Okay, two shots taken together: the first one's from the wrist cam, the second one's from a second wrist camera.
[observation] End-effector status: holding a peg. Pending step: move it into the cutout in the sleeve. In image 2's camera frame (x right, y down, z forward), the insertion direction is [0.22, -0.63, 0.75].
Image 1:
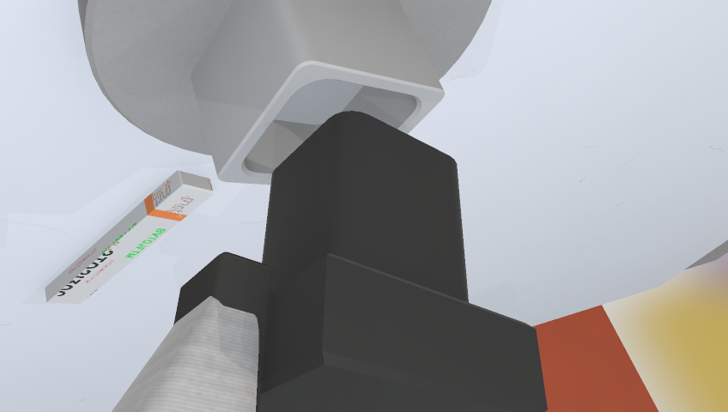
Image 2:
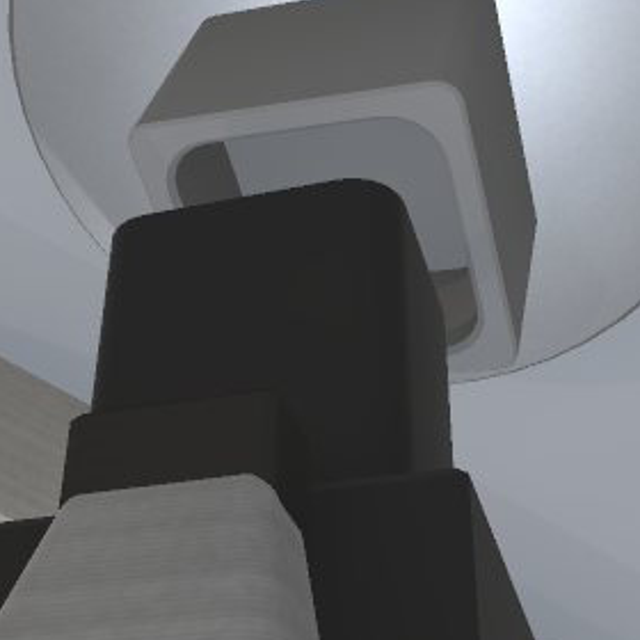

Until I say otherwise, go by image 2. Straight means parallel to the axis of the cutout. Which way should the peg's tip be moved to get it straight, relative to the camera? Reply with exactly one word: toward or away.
away

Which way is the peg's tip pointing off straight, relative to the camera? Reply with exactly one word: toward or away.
toward

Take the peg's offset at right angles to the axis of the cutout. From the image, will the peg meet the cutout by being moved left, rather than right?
No

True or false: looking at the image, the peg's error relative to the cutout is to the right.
False

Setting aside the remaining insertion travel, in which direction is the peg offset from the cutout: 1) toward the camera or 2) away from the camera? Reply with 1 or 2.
1

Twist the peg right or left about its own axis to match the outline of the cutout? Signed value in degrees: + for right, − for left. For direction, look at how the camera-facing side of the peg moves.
-1.4

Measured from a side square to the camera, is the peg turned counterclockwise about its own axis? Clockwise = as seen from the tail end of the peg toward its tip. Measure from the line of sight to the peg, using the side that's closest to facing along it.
Yes

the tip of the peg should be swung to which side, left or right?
right

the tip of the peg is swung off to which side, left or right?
left

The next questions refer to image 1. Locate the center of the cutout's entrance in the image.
(332, 137)

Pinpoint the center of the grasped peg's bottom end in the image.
(363, 173)

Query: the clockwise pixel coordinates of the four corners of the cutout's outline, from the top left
(309, 77), (428, 101), (349, 182), (236, 174)

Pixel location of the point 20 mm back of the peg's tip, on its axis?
(361, 277)

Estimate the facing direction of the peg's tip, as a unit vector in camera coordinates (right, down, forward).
[0.01, -0.84, 0.55]

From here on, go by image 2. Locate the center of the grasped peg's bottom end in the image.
(285, 286)

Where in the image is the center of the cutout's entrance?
(326, 253)

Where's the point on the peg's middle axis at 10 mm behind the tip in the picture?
(282, 382)

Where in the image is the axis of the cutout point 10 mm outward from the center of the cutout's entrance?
(303, 318)

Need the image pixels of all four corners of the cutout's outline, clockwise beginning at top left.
(159, 153), (430, 115), (485, 349), (241, 366)

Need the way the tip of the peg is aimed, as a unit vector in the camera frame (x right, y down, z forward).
[0.01, -0.84, 0.55]

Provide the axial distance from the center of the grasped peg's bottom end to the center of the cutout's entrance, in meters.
0.008

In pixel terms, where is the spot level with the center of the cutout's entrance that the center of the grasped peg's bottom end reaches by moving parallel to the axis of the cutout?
(306, 233)

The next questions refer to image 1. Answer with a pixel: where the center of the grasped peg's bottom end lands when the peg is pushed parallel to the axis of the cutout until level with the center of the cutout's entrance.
(347, 134)

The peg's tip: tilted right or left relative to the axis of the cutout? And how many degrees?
18.2° right

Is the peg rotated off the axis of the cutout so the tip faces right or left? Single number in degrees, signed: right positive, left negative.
18.2
